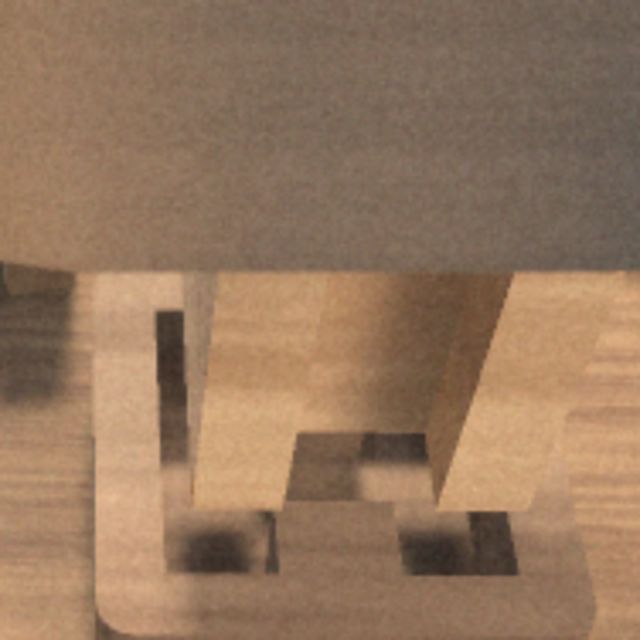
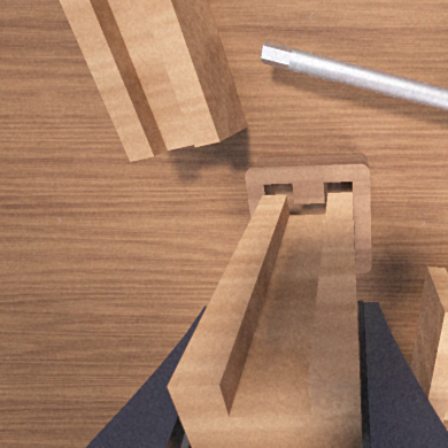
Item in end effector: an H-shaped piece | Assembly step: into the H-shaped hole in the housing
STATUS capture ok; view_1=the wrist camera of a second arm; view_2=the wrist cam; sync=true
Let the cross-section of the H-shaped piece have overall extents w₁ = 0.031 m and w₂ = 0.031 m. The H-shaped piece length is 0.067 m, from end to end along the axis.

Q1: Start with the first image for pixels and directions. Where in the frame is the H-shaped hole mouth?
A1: [325, 433]
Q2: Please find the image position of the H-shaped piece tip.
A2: [344, 370]
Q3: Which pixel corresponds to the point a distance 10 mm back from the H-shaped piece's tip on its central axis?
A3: [356, 312]
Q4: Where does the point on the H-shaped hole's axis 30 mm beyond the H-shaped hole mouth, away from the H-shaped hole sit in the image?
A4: [356, 229]
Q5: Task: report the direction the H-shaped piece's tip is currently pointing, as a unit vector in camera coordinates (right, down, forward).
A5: [0.02, 0.62, 0.79]
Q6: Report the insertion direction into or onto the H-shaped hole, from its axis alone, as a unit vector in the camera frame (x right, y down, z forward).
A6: [0.02, 0.70, 0.71]
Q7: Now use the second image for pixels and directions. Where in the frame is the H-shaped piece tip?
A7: [311, 231]
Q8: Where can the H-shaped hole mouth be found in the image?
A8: [311, 223]
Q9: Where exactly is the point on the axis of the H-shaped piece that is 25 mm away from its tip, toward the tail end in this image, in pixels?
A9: [303, 279]
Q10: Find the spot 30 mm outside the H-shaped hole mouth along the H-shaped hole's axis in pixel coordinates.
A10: [299, 266]
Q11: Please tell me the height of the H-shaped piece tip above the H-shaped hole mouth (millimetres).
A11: 9.0 mm
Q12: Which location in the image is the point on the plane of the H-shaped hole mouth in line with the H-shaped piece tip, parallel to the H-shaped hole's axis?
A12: [313, 221]
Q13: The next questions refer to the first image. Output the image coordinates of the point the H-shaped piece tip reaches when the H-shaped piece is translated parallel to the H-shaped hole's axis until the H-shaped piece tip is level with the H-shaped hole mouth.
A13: [335, 426]
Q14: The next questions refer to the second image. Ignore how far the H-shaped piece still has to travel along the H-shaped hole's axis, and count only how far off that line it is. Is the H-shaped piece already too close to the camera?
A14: Yes
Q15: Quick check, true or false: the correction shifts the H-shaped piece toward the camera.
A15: False
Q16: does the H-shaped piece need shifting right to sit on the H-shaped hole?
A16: no
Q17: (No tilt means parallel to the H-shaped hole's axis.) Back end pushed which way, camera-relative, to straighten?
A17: Toward the camera.
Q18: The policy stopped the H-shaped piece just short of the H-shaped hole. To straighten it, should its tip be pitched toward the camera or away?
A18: Its tip should be pitched away from the camera.
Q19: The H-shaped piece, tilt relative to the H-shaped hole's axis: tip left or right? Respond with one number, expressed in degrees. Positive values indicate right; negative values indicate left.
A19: -2
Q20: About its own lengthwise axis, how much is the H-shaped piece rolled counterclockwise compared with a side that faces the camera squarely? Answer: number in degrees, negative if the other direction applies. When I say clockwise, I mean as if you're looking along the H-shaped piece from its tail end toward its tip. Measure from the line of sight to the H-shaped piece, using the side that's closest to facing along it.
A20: 13
